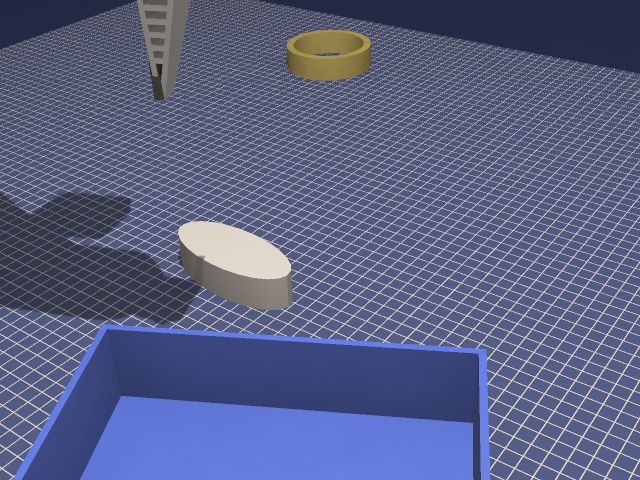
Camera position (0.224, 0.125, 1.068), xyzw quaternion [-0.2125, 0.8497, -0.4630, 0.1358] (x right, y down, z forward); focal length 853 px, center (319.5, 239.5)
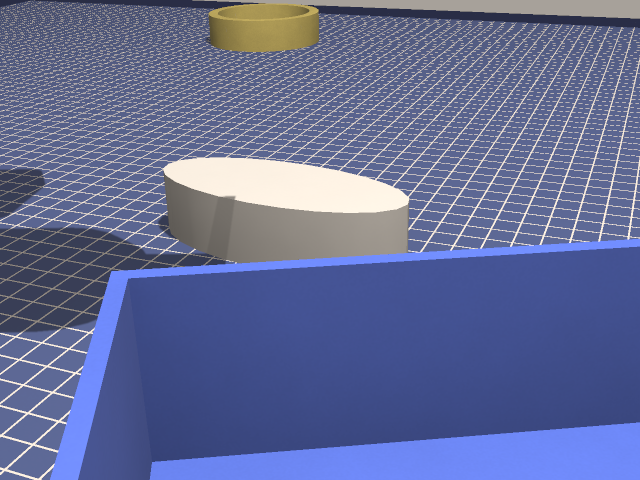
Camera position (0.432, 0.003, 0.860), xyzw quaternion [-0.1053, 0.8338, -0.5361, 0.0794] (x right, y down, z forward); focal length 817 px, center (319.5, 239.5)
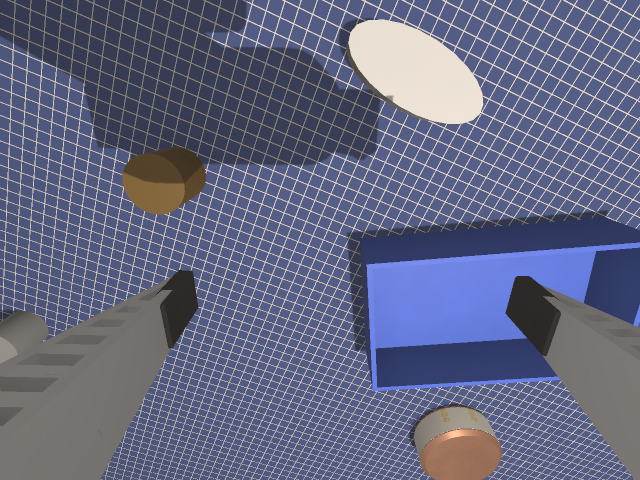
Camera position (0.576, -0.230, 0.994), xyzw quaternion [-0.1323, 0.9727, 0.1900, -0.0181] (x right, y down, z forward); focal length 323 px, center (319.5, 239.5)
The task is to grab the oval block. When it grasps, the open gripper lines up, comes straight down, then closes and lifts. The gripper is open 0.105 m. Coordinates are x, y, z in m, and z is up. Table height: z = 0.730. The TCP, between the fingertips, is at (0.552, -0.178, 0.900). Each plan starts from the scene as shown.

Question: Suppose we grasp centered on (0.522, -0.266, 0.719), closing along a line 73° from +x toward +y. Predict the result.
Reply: A finger hits the table on the way in.

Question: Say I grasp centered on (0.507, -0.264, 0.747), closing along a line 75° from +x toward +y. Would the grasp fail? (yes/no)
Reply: no

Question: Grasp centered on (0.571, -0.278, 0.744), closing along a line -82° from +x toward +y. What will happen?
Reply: It slips out as the fingers close.
